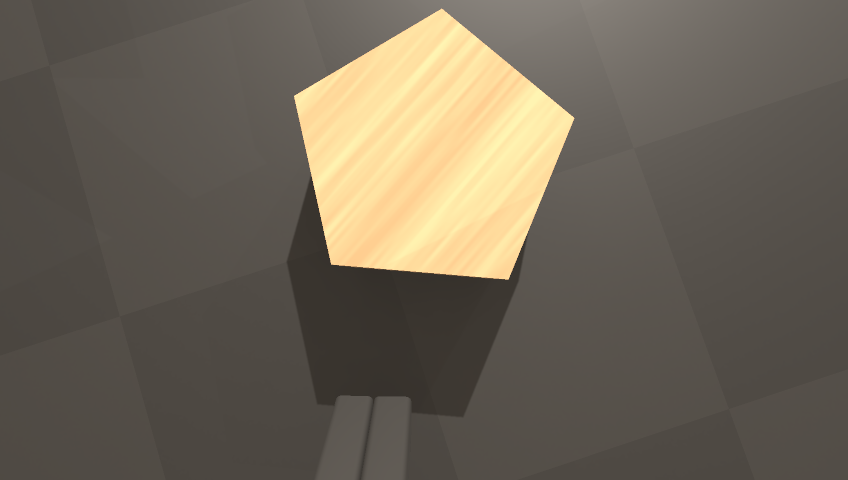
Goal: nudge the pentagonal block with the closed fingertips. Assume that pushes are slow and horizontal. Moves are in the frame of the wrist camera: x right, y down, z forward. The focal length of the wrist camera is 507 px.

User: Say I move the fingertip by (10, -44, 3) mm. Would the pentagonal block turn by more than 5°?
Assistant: No
